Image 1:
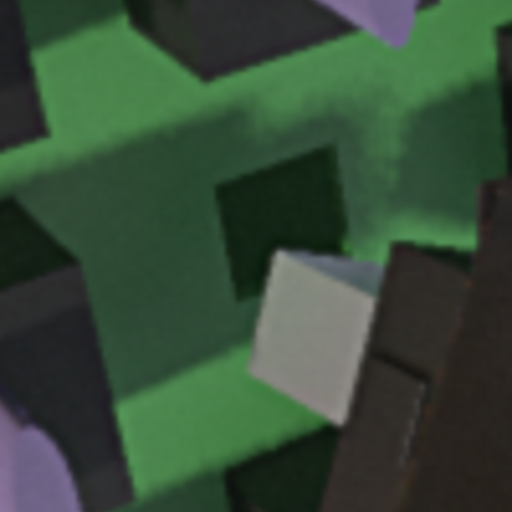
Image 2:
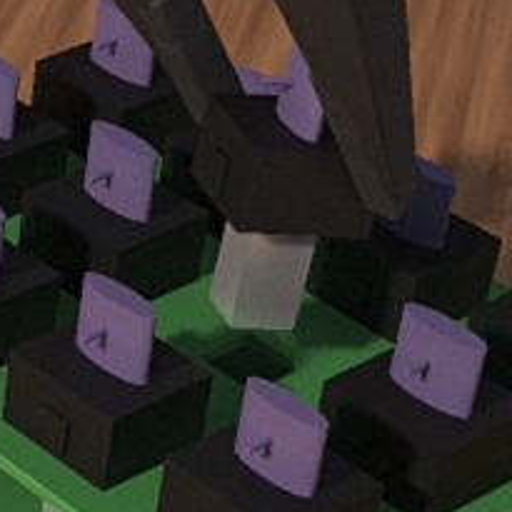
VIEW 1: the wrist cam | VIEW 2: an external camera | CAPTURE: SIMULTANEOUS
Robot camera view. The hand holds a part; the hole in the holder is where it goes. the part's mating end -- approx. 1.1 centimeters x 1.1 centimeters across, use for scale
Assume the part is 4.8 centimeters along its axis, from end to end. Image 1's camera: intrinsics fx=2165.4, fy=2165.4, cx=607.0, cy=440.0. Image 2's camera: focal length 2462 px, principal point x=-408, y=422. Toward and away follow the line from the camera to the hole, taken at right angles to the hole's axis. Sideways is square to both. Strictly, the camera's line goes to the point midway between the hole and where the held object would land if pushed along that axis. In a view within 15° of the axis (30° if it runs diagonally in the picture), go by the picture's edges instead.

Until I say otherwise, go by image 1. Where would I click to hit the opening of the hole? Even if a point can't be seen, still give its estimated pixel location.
x=285, y=223

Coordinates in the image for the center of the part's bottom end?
x=308, y=314

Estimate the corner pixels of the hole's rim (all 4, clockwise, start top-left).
x=213, y=185, x=335, y=141, x=353, y=258, x=235, y=304

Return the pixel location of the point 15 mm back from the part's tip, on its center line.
x=415, y=370

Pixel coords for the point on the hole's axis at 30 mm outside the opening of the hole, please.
x=454, y=360

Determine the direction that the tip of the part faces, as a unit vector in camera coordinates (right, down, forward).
[-0.68, -0.35, 0.64]

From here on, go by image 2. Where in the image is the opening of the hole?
x=250, y=362

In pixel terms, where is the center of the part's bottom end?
x=250, y=314

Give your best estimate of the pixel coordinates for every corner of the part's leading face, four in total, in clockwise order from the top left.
x=210, y=299, x=269, y=301, x=290, y=330, x=230, y=327

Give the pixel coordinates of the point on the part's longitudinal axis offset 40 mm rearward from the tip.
x=305, y=91

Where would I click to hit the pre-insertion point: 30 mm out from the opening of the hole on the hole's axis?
x=278, y=213

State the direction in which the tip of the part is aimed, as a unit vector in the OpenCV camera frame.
[-0.09, 0.87, 0.49]

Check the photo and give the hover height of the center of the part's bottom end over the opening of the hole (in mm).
12.8 mm

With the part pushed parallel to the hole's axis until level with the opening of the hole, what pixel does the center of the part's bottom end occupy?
x=238, y=376

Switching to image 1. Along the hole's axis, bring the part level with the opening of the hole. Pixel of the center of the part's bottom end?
x=242, y=257

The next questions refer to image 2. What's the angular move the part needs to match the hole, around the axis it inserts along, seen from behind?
29 degrees counterclockwise

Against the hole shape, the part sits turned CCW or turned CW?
CW

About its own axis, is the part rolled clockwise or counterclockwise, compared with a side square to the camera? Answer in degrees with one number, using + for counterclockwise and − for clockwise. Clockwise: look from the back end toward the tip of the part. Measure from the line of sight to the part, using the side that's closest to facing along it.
24

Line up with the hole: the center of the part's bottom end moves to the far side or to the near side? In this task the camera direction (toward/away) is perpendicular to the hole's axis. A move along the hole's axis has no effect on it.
far side

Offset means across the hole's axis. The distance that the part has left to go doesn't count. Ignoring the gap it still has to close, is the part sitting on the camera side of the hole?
Yes

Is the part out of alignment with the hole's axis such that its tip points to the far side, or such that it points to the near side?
near side

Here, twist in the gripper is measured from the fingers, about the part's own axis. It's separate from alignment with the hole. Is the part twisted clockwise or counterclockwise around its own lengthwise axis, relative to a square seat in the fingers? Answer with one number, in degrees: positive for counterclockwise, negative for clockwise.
-29

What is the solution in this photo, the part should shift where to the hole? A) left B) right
B

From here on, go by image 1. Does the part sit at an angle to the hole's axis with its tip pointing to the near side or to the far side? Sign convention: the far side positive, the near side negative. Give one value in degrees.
-3

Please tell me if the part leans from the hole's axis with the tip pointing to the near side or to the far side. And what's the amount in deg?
near side, 3 degrees

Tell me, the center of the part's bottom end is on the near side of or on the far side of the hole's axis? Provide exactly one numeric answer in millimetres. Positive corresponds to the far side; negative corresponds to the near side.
-1.2
